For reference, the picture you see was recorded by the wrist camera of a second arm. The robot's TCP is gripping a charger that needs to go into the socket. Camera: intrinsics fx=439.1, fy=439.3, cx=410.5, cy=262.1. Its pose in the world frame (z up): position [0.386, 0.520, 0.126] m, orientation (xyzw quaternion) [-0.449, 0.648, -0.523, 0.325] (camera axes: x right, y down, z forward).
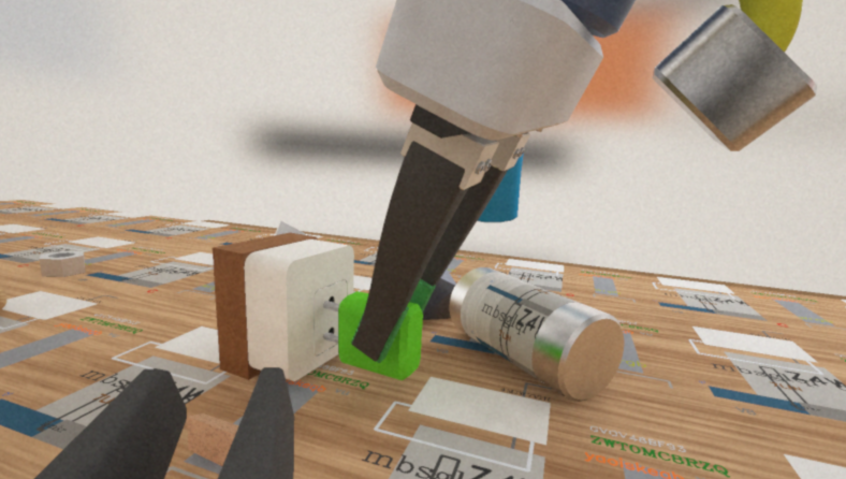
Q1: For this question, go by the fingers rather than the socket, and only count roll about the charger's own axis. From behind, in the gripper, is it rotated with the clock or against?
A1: with

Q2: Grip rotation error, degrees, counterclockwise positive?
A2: -6.3°

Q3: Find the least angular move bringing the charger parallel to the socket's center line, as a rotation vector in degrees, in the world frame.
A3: [0, 0, 0]

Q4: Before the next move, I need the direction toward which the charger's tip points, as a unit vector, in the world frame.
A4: [0.76, 0.65, 0.00]

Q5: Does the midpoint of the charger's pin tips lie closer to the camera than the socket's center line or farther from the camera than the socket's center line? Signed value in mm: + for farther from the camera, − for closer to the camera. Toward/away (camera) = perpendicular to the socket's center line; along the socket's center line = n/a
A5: -5
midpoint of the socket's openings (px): (331, 316)
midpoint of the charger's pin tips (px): (325, 320)
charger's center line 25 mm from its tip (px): (362, 329)
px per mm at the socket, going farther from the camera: 1.0
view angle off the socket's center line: 55.9 degrees
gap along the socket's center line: 0 mm
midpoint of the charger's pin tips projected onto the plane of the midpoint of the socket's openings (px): (324, 320)
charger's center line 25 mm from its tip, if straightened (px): (362, 329)
